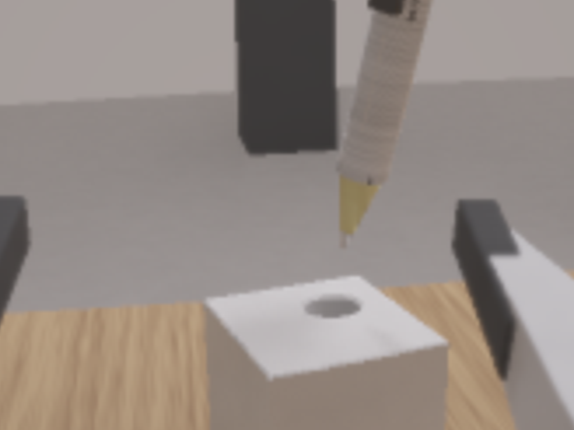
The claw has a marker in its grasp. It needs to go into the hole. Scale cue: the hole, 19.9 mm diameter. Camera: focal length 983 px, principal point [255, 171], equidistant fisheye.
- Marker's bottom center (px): [342, 248]
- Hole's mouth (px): [332, 305]
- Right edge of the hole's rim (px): [361, 305]
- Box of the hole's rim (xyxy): [304, 294, 361, 316]
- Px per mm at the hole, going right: 2.9
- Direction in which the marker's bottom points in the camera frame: [-0.18, 0.90, 0.40]
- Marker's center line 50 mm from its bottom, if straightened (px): [341, 104]
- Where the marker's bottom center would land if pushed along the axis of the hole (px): [343, 304]
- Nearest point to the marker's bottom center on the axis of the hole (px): [332, 249]

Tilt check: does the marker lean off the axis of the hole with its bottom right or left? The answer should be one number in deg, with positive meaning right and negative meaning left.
-13.1

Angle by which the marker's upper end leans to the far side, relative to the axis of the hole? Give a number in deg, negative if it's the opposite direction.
-8.8

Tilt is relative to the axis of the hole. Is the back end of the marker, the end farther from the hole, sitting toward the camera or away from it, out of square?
Toward the camera

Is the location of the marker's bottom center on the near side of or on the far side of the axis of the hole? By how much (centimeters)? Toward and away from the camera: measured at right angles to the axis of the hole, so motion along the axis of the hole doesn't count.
Hard to tell from this view: somewhere between 0.90 cm to the near side and 0.50 cm to the far side. A closer look or another angle would help.
